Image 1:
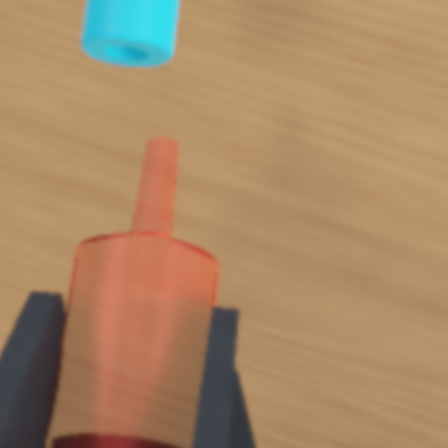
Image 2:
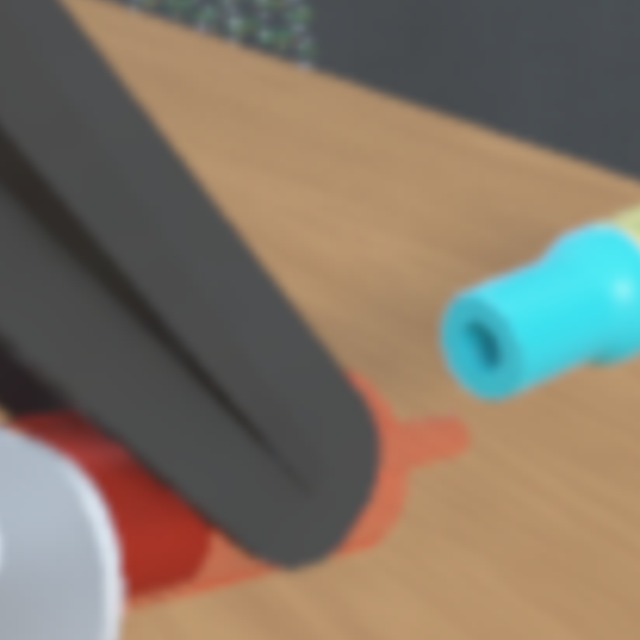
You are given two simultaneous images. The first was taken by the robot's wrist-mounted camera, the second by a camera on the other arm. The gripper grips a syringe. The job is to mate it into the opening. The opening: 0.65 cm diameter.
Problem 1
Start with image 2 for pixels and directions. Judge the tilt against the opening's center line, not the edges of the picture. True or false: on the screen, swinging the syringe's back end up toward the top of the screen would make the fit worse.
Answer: True
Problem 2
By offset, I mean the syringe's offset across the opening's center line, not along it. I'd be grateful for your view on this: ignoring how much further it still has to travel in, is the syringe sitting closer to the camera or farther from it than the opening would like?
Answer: closer
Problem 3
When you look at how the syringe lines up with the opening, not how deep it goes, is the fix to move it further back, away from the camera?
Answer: Yes
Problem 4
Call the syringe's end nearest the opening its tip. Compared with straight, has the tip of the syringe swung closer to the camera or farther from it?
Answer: farther
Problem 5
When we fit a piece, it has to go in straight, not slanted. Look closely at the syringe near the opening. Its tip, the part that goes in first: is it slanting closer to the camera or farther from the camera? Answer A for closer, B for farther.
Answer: B
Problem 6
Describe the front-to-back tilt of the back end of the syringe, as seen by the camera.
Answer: Leaning toward the camera
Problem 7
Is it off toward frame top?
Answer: No
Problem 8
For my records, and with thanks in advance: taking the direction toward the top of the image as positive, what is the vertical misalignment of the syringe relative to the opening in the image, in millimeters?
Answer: -7.9 mm
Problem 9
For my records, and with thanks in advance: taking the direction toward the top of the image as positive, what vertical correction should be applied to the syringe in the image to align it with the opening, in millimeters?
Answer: +7.9 mm
